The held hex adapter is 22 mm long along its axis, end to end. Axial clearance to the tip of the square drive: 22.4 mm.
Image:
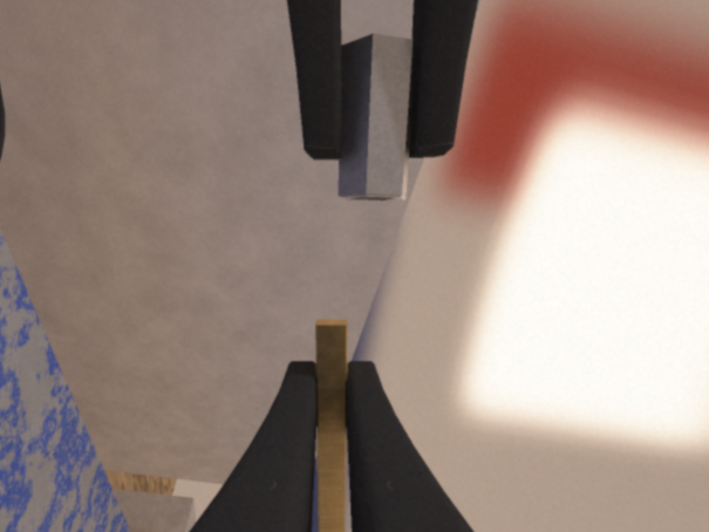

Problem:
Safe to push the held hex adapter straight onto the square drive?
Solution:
No. Turn the held hex adapter 15° clockwise, as seen from its tail end. Shift the held hex adapter 7 mm left. Then push it straight on.
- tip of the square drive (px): (331, 321)
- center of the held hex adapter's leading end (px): (372, 198)
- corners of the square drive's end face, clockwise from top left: (316, 319), (346, 319), (348, 324), (315, 324)
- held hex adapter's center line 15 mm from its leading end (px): (377, 101)
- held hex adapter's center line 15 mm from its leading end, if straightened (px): (375, 100)
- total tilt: 1°
